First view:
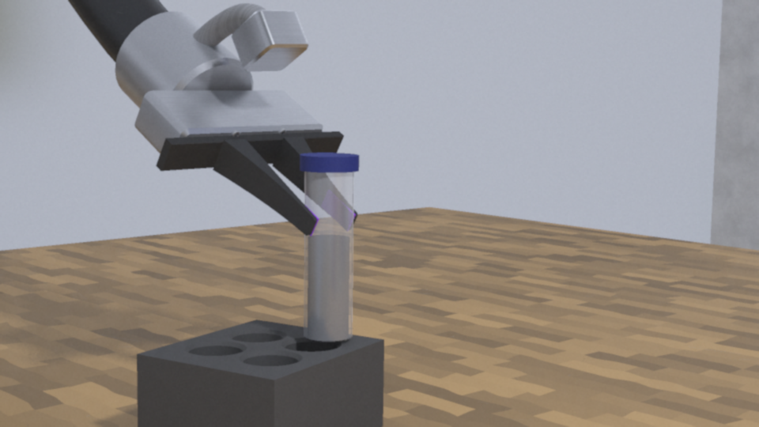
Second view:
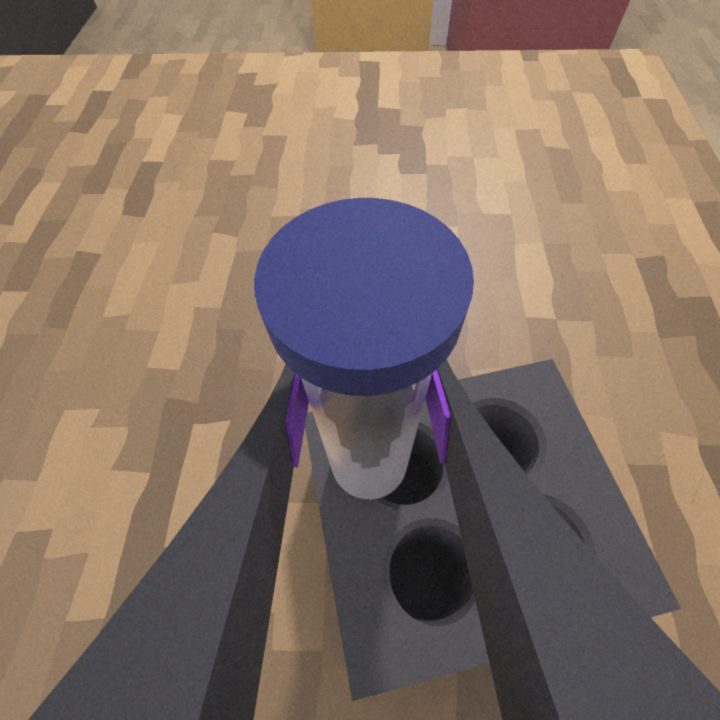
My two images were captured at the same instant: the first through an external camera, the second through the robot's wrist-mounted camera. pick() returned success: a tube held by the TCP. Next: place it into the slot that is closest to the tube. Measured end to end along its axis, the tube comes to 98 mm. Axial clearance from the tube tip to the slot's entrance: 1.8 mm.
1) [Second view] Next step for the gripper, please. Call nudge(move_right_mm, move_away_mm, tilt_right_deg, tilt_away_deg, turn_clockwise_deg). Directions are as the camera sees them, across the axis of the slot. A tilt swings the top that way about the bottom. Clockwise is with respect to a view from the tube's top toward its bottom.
nudge(12.0, 1.6, 0, 0, 0)
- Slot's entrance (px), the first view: (311, 344)
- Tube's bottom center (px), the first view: (328, 337)
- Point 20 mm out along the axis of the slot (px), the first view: (311, 307)
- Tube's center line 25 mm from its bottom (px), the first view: (328, 291)
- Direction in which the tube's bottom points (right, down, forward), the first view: [-0.01, 0.99, 0.12]
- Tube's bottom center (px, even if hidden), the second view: (368, 461)
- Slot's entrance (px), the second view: (403, 461)
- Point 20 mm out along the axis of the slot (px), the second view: (408, 444)
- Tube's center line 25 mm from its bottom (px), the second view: (368, 437)
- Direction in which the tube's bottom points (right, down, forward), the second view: [0.03, 0.48, 0.88]
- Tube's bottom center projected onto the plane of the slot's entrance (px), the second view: (369, 462)
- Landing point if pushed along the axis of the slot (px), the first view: (327, 340)
